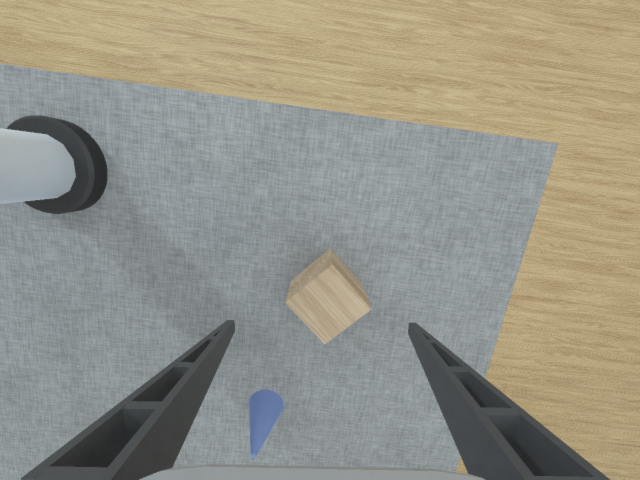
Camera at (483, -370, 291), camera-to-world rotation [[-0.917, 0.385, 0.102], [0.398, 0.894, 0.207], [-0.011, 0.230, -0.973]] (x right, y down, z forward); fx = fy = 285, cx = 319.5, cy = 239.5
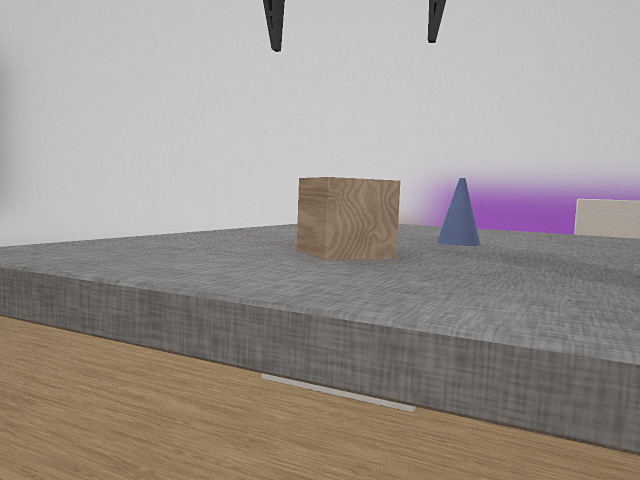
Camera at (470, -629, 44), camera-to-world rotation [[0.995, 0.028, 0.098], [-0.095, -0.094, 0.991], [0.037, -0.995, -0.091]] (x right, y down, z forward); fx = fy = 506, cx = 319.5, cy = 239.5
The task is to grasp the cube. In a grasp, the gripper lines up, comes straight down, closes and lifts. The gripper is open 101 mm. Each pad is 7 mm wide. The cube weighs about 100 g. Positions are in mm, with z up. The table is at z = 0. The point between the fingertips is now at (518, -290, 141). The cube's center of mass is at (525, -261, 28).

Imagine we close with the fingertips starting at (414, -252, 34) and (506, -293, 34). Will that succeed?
No.
